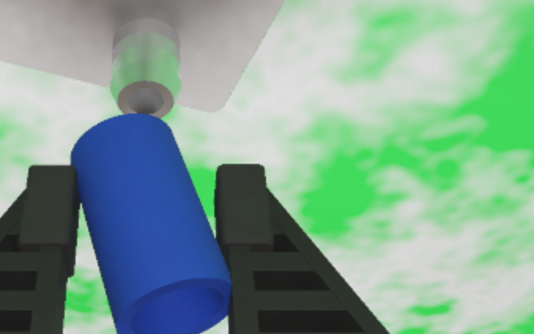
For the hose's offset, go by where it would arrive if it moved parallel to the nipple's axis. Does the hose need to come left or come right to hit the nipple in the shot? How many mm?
Right, 4.1 mm
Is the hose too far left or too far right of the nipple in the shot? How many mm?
Left, 4.1 mm
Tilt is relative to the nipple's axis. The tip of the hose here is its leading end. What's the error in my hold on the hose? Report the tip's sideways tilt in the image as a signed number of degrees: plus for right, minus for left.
-16°
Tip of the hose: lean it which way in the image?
Right
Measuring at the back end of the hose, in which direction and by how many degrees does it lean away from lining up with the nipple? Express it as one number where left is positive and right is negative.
-16°
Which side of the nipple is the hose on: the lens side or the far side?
the lens side
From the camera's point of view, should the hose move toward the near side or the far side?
Toward the far side.
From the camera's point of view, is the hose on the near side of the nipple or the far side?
The near side.
